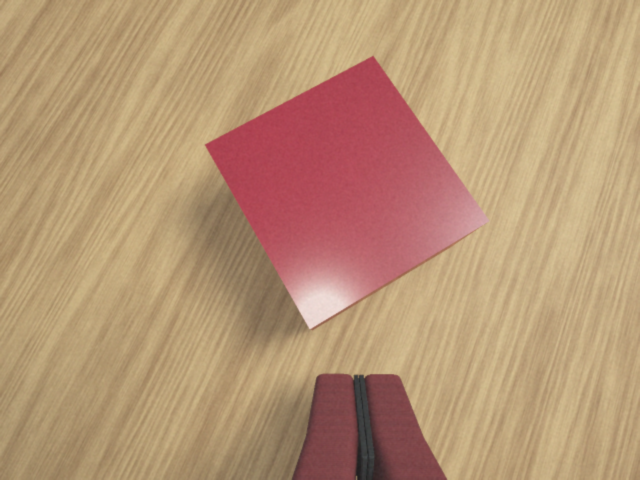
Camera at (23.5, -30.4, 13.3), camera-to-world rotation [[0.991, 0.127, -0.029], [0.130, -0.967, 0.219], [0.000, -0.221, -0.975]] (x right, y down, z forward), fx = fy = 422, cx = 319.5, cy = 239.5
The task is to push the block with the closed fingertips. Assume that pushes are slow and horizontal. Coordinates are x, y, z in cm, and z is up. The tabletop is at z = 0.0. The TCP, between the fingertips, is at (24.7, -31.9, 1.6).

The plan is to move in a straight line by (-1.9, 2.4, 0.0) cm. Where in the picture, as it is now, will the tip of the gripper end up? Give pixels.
(300, 295)

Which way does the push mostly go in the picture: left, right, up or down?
up

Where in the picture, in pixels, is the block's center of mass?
(340, 202)

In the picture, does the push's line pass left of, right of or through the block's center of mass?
Left of it

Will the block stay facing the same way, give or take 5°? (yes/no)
no
